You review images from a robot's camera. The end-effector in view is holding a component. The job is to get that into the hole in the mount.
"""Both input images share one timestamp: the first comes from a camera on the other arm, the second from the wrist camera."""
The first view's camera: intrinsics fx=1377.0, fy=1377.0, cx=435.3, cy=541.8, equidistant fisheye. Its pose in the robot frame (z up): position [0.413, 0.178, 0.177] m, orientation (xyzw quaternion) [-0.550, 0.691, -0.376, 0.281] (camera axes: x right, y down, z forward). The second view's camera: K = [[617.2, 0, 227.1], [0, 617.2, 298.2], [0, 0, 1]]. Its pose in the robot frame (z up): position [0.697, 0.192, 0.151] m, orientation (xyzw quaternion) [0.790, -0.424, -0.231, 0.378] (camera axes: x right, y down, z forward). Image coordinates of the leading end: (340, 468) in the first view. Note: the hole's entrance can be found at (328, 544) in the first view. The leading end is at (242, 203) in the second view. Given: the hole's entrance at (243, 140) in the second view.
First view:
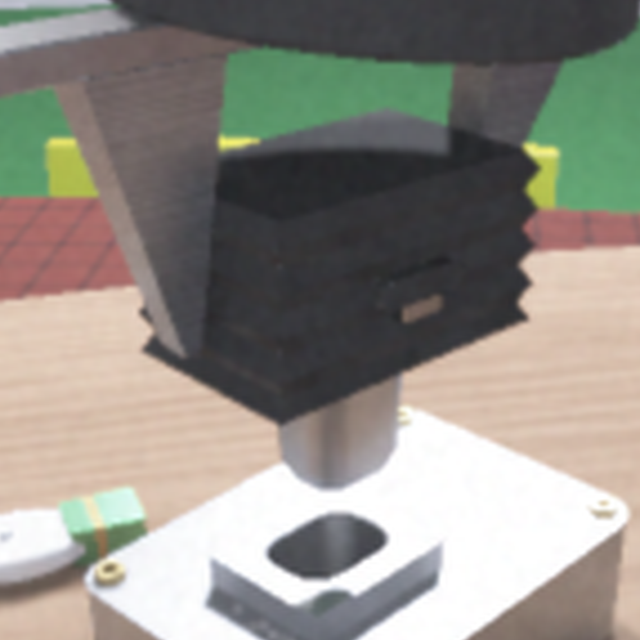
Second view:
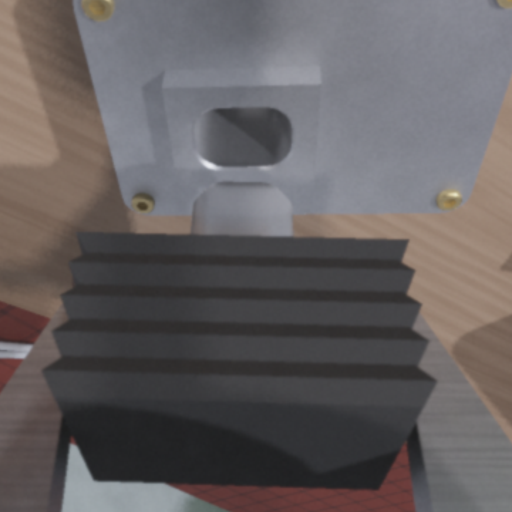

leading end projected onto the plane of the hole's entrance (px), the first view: (341, 550)
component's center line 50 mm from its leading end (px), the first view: (340, 197)
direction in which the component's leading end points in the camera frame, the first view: [-0.03, 0.83, 0.55]

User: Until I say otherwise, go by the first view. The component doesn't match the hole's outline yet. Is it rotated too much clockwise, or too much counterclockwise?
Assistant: It's rotated too much clockwise.
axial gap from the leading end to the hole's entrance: 18 mm
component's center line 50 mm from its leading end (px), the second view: (237, 411)
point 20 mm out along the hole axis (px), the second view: (240, 200)

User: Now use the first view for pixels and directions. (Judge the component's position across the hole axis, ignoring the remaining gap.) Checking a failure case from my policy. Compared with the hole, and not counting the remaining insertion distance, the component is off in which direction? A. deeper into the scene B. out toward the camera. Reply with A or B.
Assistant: B
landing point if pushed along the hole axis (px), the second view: (244, 151)

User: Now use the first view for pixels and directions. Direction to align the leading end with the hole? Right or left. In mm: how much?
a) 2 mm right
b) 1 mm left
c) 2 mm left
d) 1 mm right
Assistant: c

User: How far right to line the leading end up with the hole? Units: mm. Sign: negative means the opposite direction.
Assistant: -2
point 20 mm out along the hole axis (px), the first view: (325, 450)

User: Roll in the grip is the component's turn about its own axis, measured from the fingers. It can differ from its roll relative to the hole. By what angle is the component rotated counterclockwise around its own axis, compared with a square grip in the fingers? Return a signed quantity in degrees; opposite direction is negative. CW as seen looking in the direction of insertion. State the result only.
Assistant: 0
